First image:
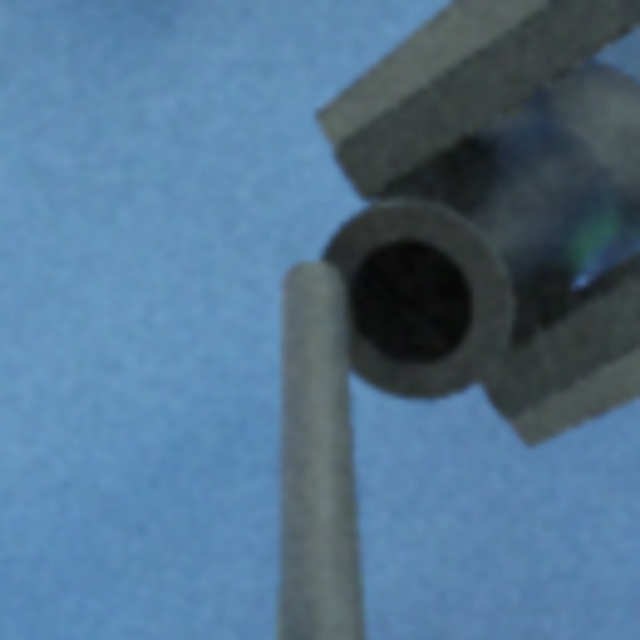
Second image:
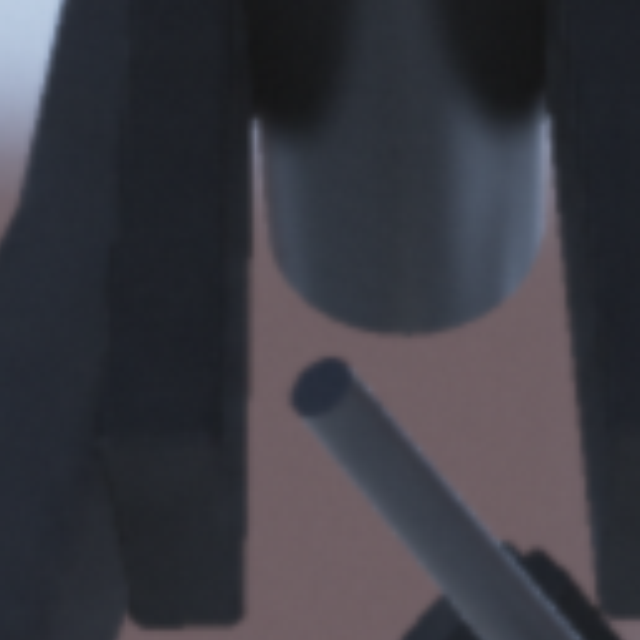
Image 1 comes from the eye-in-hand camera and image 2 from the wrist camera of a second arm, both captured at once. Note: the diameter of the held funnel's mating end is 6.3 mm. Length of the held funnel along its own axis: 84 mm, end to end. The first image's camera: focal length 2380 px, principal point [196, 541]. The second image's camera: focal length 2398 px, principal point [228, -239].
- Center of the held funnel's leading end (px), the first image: [312, 286]
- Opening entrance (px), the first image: [410, 302]
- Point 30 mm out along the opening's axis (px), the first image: [286, 409]
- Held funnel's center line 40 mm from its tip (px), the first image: [321, 616]
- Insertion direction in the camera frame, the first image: [0.39, -0.36, 0.85]
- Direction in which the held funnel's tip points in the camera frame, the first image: [0.02, -0.64, 0.77]
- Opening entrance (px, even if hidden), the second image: [404, 223]
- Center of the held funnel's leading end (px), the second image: [320, 386]
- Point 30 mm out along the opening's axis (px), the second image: [414, 467]
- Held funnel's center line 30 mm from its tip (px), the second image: [510, 615]
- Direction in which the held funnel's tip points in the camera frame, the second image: [-0.51, -0.71, -0.48]
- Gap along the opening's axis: 17.1 mm
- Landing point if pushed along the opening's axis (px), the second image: [307, 240]
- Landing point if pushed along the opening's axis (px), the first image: [381, 233]
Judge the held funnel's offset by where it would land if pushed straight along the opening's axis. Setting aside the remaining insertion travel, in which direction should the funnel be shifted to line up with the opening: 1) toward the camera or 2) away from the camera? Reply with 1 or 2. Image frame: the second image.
2
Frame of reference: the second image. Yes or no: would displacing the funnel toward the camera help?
No
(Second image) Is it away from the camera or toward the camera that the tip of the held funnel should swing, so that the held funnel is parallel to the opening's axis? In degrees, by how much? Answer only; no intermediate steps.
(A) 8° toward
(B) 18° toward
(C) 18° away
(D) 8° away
A
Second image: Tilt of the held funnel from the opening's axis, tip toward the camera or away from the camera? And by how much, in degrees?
Away, 8°
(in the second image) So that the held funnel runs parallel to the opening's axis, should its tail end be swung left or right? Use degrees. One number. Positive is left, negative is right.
26
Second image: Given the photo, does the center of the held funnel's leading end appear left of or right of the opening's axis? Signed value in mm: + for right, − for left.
-6.4
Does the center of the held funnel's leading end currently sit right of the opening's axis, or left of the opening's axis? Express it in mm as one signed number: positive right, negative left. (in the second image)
-6.4
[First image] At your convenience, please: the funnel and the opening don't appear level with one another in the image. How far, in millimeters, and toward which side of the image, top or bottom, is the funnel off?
Toward the top, 5.9 mm
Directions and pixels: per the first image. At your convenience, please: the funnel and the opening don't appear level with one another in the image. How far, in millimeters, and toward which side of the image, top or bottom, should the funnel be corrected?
Toward the bottom, 5.9 mm
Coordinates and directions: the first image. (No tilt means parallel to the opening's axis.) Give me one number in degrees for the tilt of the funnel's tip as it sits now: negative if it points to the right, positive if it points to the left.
+21°
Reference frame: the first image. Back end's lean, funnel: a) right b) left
a
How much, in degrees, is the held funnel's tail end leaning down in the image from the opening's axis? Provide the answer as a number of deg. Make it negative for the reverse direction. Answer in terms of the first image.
17
